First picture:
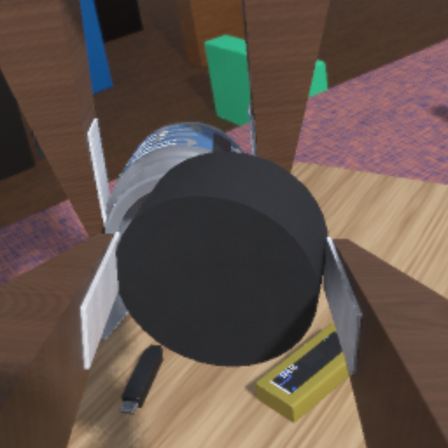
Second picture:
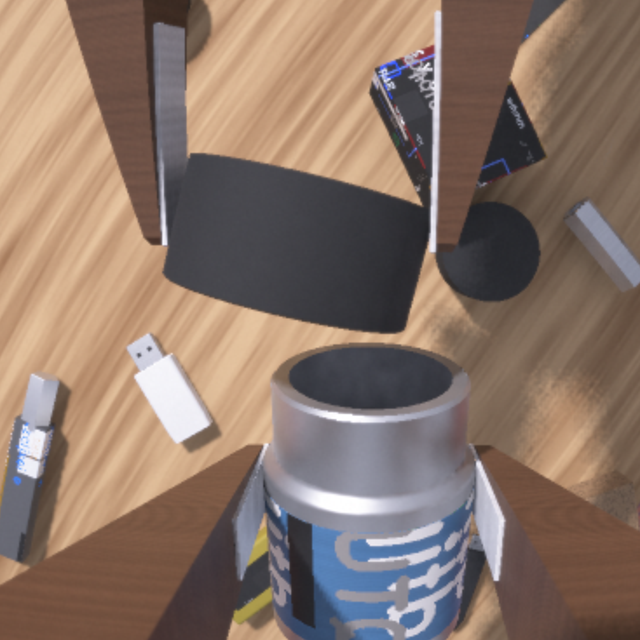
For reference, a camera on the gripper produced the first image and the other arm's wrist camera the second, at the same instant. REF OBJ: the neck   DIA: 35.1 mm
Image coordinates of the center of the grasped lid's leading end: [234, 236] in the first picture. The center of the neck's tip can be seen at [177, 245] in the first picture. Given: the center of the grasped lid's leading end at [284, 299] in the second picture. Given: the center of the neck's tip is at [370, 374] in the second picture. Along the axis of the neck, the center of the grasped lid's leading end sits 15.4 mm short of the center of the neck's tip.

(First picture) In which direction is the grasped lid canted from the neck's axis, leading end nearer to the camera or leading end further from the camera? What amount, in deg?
nearer, 13°
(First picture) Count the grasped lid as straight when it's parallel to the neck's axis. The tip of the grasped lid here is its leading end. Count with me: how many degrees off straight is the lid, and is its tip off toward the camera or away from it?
13 degrees, toward the camera.
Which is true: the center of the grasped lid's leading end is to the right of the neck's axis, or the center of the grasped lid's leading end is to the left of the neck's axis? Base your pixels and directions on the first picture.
right
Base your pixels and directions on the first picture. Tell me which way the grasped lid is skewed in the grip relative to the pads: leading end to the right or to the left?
right
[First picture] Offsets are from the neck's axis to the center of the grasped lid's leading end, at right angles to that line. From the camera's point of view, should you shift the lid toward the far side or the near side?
The far side
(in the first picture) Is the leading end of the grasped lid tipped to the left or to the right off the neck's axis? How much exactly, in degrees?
right, 11°
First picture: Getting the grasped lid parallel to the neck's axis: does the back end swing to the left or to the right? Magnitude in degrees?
right, 11°
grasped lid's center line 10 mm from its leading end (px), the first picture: [224, 262]
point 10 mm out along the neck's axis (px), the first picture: [174, 261]
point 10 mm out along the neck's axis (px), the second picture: [371, 320]
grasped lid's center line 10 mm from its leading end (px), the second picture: [299, 238]
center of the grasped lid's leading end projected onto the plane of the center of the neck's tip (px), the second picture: [286, 388]
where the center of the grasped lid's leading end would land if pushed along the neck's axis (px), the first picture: [234, 213]
